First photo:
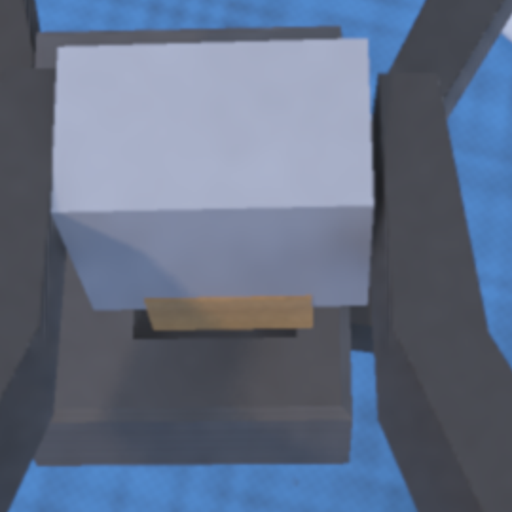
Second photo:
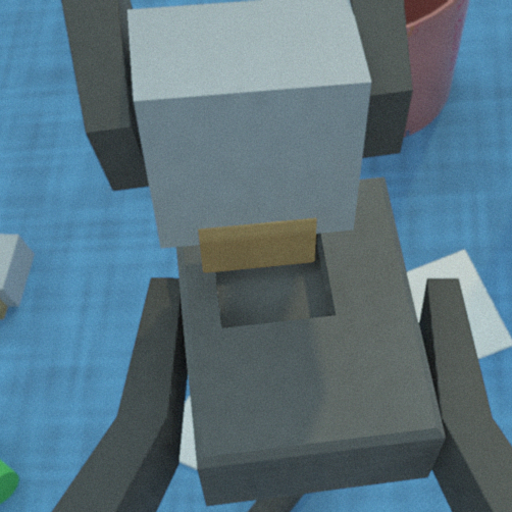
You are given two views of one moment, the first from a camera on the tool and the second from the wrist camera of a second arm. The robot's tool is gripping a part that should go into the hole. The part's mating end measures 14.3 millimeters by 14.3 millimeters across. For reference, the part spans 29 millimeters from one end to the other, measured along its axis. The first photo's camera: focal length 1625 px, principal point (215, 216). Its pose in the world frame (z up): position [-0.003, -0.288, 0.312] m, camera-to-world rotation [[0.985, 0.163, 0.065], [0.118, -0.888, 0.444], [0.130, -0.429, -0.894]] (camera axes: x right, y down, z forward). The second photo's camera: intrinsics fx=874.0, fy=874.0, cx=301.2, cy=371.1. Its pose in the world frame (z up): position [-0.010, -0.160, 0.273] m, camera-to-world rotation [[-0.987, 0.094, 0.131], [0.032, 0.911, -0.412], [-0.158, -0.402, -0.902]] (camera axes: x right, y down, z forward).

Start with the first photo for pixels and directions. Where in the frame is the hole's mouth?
(215, 262)
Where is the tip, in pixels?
(233, 256)
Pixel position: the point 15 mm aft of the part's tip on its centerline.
(223, 195)
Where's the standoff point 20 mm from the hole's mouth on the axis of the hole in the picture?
(203, 172)
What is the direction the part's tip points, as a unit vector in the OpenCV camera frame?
[0.07, 0.36, 0.93]
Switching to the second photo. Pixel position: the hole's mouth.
(271, 273)
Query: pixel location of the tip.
(252, 226)
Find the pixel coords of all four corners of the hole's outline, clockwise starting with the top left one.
(210, 233), (318, 222), (336, 315), (221, 328)
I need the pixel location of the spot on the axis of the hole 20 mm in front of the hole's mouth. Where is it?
(269, 180)
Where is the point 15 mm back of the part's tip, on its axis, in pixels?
(249, 144)
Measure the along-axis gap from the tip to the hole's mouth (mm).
7.7
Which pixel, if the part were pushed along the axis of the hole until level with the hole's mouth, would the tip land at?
(254, 259)
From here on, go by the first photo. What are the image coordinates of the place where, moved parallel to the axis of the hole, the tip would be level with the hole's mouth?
(237, 287)
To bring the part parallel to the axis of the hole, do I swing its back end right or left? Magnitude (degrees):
1° right
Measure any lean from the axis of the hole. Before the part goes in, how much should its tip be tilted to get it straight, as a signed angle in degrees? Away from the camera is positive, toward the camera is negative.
-3°
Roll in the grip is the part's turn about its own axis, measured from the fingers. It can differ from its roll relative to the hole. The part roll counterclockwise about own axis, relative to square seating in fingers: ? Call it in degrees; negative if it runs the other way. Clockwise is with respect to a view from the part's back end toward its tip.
1
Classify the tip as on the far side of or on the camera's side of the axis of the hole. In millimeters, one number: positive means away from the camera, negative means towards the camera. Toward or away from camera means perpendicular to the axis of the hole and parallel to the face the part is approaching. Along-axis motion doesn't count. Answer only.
-2.9
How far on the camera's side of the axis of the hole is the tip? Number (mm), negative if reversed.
2.9
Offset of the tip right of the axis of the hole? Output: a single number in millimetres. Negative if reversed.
1.8
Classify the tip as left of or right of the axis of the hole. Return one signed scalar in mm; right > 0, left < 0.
1.8
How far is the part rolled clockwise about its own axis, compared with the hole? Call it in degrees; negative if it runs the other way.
0
